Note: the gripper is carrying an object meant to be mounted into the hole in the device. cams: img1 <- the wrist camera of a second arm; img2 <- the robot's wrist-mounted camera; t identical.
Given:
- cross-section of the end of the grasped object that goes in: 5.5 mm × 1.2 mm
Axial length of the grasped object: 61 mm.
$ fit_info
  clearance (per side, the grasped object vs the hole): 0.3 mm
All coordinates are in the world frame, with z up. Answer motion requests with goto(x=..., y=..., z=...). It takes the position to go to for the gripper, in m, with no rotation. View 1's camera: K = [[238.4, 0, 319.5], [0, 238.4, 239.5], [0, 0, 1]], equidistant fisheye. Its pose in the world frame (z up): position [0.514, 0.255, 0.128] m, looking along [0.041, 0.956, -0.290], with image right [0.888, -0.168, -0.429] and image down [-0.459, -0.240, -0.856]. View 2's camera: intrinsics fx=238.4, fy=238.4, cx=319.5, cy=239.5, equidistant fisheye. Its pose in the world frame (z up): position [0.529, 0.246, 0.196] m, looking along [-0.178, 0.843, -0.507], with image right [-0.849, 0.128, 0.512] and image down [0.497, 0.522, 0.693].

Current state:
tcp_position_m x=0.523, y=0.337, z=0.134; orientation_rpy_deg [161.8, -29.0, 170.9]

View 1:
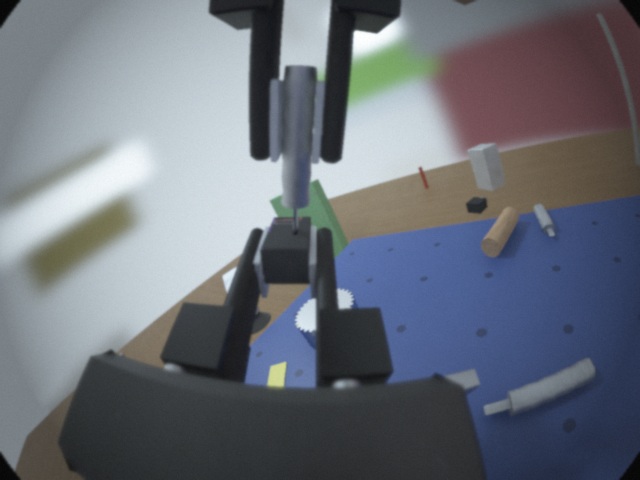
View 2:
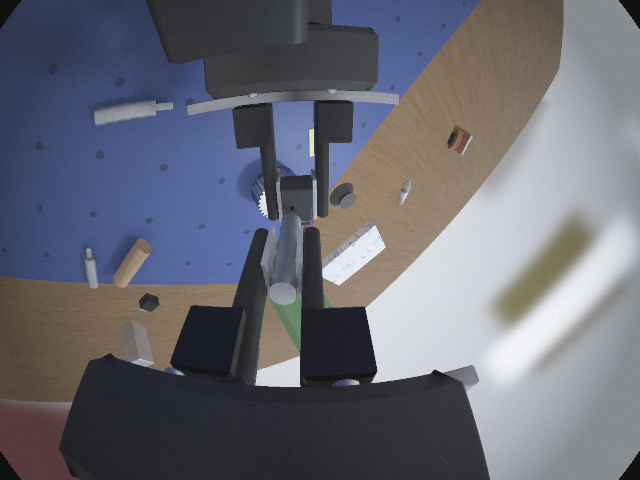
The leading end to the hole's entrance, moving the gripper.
goto(x=0.523, y=0.336, z=0.133)

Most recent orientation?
[161.8, -29.0, 170.9]
